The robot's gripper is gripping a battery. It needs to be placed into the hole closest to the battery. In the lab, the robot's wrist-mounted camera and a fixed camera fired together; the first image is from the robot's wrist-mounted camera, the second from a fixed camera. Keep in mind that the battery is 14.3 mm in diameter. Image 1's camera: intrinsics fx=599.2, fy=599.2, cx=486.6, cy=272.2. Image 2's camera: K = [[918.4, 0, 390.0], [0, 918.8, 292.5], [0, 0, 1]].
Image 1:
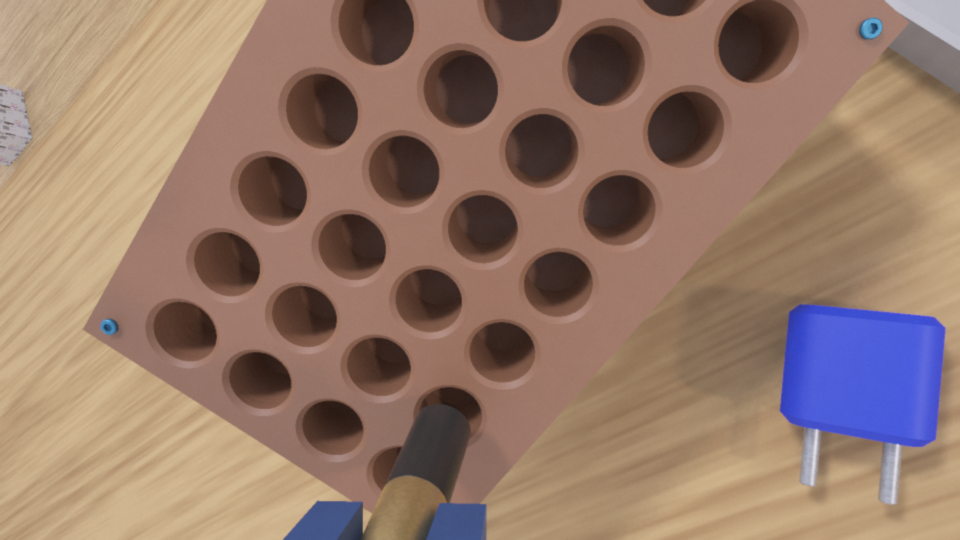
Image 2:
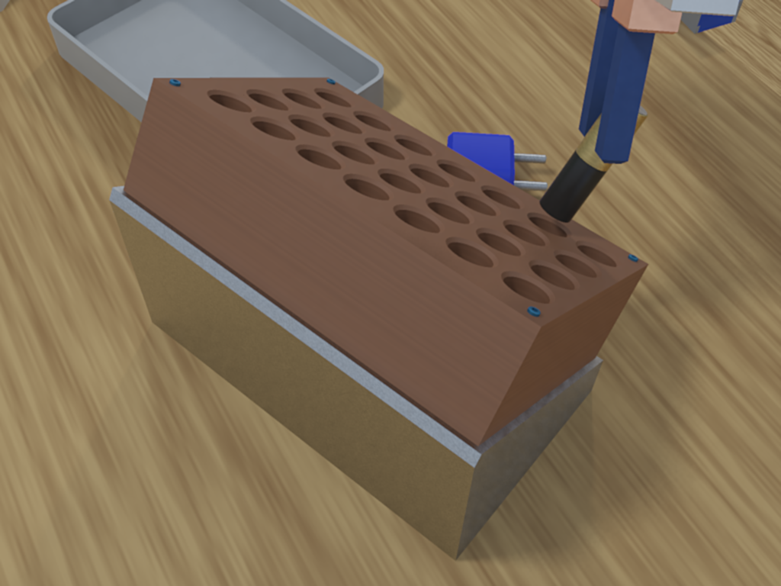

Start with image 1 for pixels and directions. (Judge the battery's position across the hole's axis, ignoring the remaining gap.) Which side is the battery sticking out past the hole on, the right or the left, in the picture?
left

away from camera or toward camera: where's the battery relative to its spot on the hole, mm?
toward camera, 1 mm

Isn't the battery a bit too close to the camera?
Yes

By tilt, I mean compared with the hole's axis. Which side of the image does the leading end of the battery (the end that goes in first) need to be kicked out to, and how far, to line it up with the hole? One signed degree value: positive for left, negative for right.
5°

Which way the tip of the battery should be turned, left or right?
It should be turned to the left.

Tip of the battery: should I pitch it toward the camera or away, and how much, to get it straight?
Away, 8°
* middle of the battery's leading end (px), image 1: [442, 427]
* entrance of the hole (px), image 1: [449, 418]
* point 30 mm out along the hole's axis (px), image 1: [433, 493]
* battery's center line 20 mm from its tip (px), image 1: [420, 485]
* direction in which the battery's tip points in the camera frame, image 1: [0.17, -0.40, 0.90]
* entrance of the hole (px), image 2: [549, 224]
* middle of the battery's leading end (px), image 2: [554, 211]
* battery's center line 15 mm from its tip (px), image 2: [576, 180]
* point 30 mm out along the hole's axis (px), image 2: [583, 156]
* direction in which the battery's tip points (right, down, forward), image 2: [-0.47, 0.73, 0.50]
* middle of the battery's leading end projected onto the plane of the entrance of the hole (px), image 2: [547, 224]
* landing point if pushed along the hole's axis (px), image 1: [445, 414]
